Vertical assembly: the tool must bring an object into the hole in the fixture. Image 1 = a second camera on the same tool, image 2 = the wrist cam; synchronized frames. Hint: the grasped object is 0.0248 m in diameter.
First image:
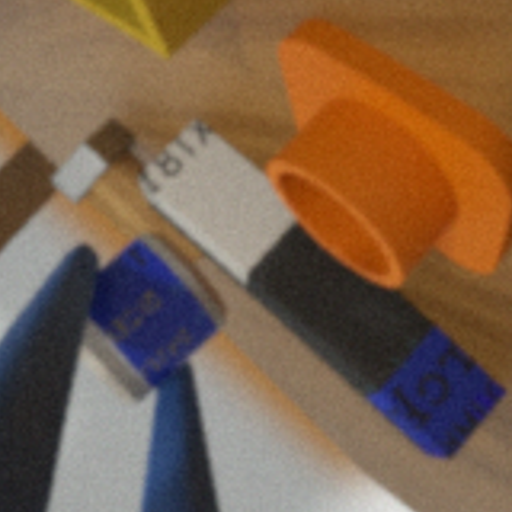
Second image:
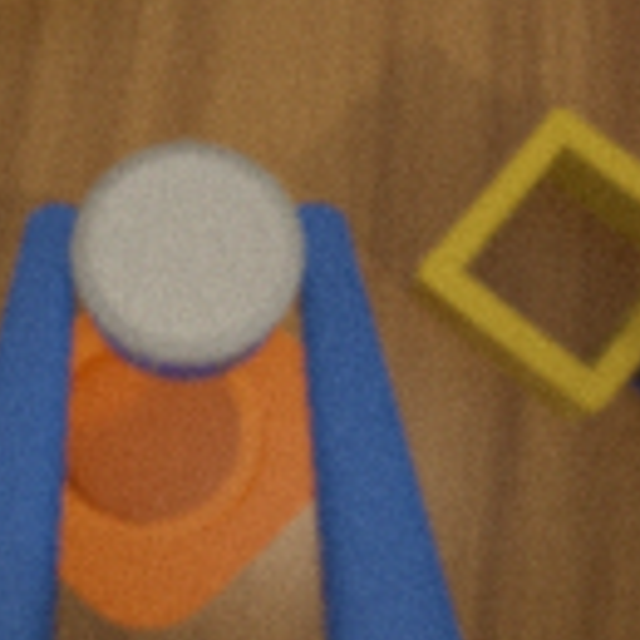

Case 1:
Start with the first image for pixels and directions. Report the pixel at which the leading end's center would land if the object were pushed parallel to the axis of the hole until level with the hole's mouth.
[269, 189]
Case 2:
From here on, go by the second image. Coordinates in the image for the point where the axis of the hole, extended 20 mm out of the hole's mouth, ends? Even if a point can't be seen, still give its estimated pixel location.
[123, 420]
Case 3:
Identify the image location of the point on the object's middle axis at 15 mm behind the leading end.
[186, 267]
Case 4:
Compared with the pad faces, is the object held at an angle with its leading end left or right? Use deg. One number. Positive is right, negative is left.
0
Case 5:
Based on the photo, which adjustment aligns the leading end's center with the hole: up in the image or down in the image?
down
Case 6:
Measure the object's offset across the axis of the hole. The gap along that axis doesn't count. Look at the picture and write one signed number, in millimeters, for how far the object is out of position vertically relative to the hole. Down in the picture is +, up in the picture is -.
-16.9 mm
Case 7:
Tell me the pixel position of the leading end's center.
[185, 289]
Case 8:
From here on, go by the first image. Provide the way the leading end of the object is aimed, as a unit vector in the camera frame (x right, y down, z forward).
[0.74, -0.66, 0.10]
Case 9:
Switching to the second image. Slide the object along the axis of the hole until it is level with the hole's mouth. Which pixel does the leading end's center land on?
[200, 318]
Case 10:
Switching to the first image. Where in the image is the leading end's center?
[191, 272]
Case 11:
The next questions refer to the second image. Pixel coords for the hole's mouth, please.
[143, 430]
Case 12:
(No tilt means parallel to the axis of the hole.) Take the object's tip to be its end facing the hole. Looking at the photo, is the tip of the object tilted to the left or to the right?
To the left.
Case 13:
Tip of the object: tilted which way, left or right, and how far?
6° to the left
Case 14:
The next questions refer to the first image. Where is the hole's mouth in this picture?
[333, 225]
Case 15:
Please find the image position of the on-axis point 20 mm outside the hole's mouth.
[261, 303]
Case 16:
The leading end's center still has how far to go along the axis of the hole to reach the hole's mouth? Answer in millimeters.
23.3 mm
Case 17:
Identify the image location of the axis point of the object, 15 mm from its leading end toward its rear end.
[134, 322]
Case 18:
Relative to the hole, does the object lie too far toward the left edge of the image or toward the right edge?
It lies too far toward the left edge.
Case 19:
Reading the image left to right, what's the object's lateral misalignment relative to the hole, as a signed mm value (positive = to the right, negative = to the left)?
-13.8 mm
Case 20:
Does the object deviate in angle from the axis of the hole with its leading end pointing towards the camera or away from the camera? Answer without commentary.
away
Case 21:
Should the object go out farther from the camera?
No
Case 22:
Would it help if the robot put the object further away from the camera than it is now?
No
